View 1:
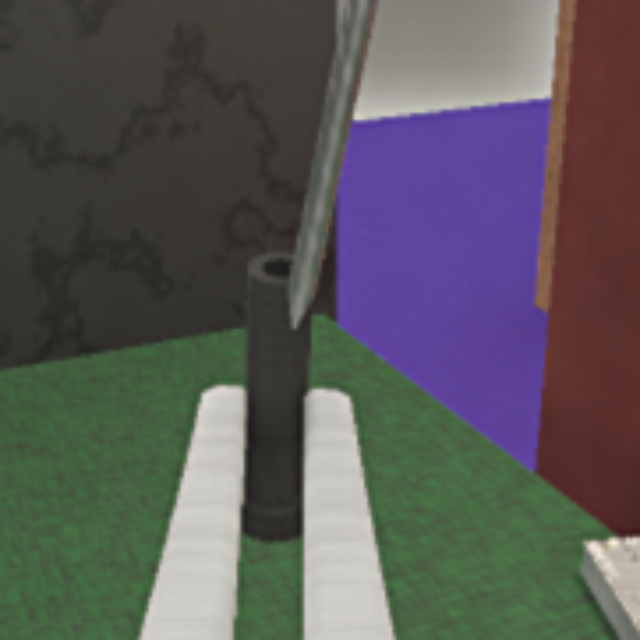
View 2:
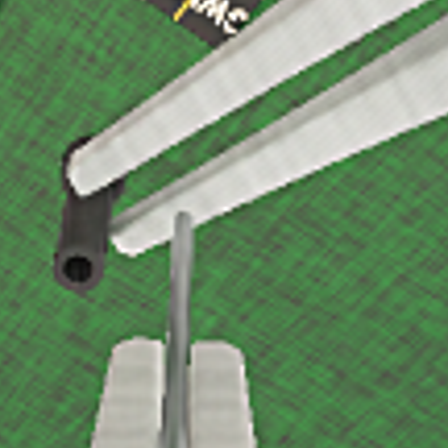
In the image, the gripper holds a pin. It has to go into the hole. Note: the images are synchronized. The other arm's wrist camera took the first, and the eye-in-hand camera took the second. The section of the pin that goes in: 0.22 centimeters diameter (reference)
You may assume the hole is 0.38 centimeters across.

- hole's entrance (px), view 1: (281, 268)
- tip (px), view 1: (294, 326)
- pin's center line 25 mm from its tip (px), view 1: (355, 31)
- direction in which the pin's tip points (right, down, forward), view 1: [-0.16, 0.72, 0.67]
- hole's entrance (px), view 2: (78, 269)
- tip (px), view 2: (184, 211)
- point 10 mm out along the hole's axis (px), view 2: (71, 310)
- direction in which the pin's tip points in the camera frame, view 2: [0.03, -0.46, 0.89]
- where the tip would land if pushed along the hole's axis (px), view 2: (184, 201)
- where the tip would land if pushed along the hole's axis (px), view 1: (292, 356)

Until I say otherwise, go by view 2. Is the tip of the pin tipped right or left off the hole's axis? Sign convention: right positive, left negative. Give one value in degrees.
0.8

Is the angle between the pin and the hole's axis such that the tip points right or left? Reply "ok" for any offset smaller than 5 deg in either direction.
ok

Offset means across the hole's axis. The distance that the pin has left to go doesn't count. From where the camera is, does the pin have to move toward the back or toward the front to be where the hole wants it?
back

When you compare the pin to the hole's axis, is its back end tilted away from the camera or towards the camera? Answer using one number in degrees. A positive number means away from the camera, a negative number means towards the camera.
-9.0

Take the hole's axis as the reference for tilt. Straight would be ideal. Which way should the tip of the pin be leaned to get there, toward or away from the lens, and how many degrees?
Toward the lens, 9.0°
